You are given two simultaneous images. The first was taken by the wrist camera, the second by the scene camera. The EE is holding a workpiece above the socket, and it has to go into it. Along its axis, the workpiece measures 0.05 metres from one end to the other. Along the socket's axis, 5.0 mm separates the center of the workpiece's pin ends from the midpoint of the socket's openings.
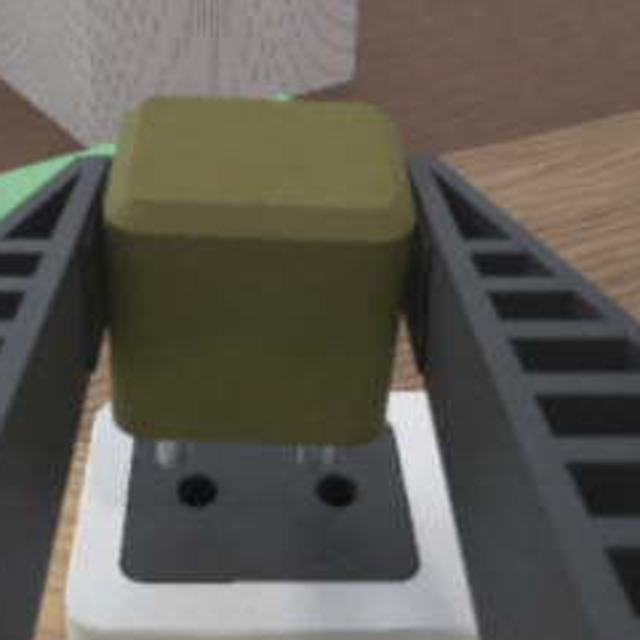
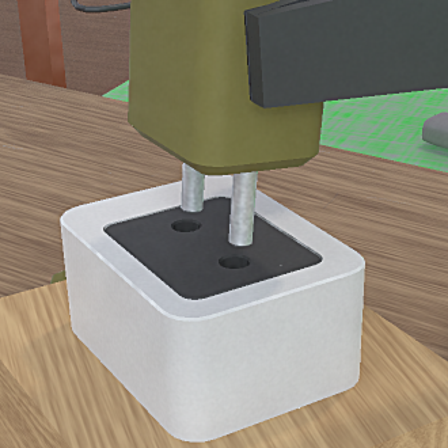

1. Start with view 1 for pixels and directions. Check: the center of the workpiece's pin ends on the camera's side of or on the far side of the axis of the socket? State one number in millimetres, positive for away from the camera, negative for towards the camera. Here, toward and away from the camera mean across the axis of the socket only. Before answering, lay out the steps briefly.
View 1: tip at (244, 459), socket at (267, 490)
View 2: tip at (215, 226), socket at (209, 242)
Let g be the gap along the axis, d the offset away from view 1's camera, and s the offset to the right in view 1
s ≈ -3.3 mm
In view 1 it looks 3.8 mm out along the axis: 0.71 g + 0.7 d + 0.01 s = 3.8
In view 2 it looks 3.1 mm out along the axis: 0.9 g - 0.2 d + 0.39 s = 3.1
Solving: g = 5.0 mm, d = 0.4 mm
Final answer: +0.4

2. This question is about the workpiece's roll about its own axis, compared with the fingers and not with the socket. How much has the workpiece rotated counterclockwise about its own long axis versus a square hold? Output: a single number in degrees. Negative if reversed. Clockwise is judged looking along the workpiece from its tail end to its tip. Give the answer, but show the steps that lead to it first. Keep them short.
Across its tip, its midline runs from (158, 456) to (330, 462)
Square in the fingers, that would run from (158, 456) to (330, 462)
So it's rolled about 0°
Final answer: 0

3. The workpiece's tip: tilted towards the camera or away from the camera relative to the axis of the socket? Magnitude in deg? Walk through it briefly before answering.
If it were straight, the workpiece would be seen about 47° from end-on
It's seen about 41° from end-on
Its tail end leans 47 - 41 = 6° towards the camera, so its tip points away from the camera
Final answer: Away, 6 degrees

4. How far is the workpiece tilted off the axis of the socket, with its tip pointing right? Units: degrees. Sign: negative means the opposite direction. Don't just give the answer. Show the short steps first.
Tip at (244, 459)
50 mm back along its center line: (261, 150)
If it were straight, that would be at (249, 125)
The difference has a component of 12.3 px right
At about 8.84 px/mm, that's 12.3 / 8.84 = 1.4 mm
Its tail end leans asin(1.4 / 50) = 2° that way, so its tip points left
Final answer: -2

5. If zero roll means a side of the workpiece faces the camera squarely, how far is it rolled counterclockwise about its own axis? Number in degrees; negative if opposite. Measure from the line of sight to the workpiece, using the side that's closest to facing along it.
+2

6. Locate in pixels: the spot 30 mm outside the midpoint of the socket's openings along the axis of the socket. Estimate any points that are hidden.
(272, 307)

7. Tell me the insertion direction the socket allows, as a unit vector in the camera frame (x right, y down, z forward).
[-0.02, 0.91, 0.41]

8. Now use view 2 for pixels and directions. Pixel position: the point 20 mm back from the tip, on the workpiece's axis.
(221, 124)

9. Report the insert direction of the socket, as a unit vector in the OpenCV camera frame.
[0.01, 0.86, 0.51]

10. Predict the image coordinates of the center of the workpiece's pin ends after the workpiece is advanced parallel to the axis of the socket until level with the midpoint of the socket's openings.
(215, 249)

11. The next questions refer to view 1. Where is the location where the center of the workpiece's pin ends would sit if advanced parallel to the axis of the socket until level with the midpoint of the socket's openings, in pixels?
(243, 487)

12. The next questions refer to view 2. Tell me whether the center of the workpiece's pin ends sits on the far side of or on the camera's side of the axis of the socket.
Camera's side

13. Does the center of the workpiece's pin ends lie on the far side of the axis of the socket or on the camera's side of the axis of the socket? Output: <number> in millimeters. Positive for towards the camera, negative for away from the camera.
+3.1

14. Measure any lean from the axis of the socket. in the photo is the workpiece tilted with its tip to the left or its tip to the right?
left

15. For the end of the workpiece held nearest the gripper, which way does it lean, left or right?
right
